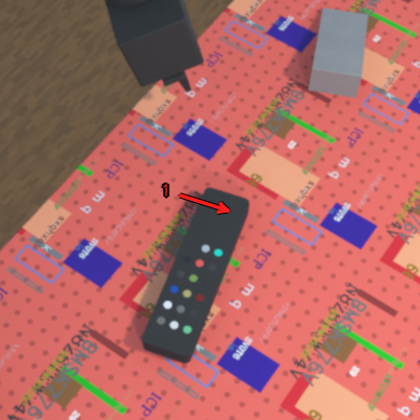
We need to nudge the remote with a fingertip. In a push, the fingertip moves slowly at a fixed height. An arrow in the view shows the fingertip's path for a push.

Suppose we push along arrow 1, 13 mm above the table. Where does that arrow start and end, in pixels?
From (180, 195) to (227, 210)

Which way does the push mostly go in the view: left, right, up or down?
right

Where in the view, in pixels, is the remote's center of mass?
(197, 271)

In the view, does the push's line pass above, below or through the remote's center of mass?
Above it

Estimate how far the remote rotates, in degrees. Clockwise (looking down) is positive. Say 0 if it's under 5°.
16
